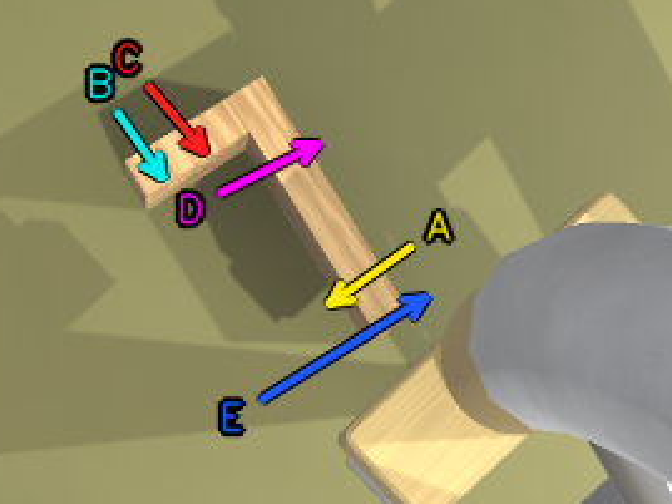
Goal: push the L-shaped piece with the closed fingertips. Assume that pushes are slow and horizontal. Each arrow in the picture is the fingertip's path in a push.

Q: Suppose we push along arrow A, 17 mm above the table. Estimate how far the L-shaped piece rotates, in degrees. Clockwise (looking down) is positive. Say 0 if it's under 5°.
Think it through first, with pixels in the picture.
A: The push goes from (410, 246) to (330, 303).
In the picture, it goes mostly left.
The center of mass is at (276, 196).
The push's line passes below the center of mass.
Pushing left, below the center of mass, turns it clockwise.
Answer: 25
